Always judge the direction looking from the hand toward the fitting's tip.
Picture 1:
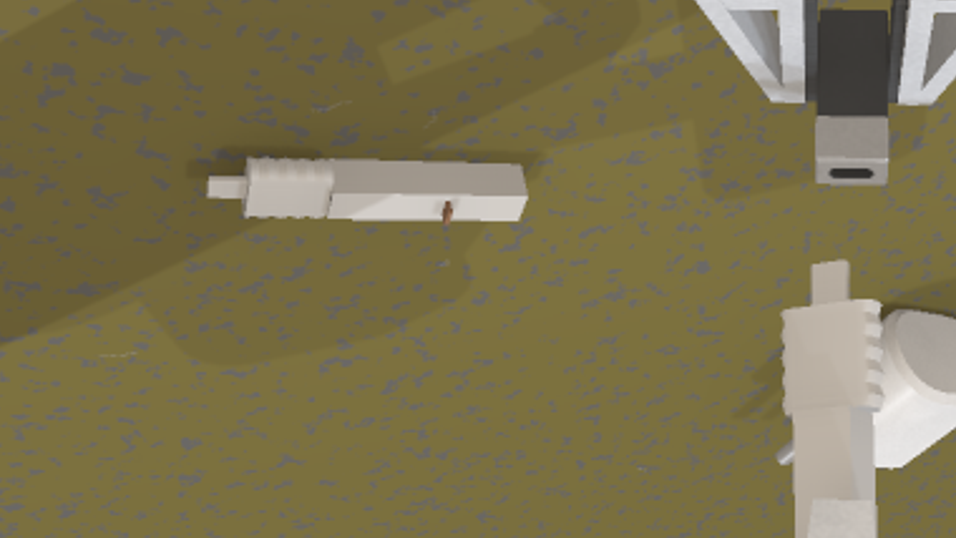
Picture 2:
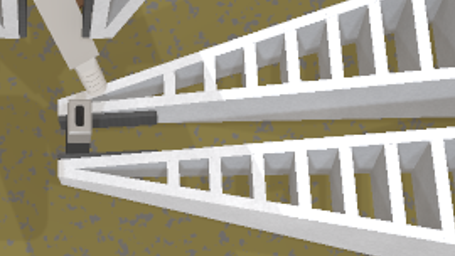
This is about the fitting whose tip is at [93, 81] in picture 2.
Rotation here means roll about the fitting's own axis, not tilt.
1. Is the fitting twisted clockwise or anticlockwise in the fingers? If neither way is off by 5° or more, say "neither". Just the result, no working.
Anticlockwise
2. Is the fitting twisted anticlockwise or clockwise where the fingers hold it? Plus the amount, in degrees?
Anticlockwise, 25°
